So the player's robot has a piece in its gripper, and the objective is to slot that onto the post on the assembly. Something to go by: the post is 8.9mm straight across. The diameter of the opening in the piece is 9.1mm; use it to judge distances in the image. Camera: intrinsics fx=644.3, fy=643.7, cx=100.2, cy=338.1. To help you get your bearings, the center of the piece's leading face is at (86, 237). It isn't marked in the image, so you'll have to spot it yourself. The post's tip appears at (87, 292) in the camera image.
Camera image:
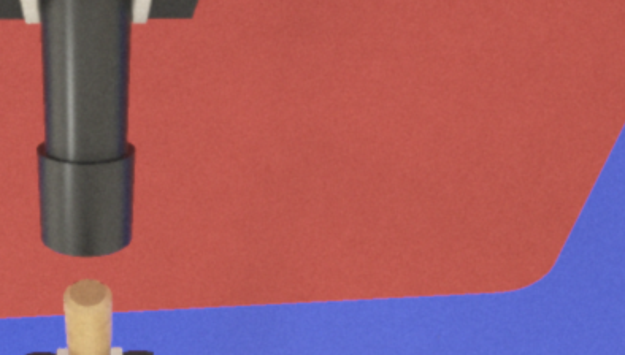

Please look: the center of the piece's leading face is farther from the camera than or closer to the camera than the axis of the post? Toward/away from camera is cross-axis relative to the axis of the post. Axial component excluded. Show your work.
Leading end at (86, 237), post at (87, 292)
Gap along the axis ≈ 11.8 mm
Pushed straight on, it lands at (87, 285)
Its miss has a component of 7.2 px farther from the camera
Scale that way ≈ 4.03 px/mm
Offset = 7.2 / 4.03 = 1.8 mm
Final answer: Farther
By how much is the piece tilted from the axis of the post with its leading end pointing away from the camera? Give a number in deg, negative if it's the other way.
-18
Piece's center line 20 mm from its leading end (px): (86, 116)
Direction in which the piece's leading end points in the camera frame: [-0.01, 0.83, 0.55]
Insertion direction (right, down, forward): [0.00, 0.62, 0.79]
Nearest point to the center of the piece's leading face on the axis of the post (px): (86, 245)
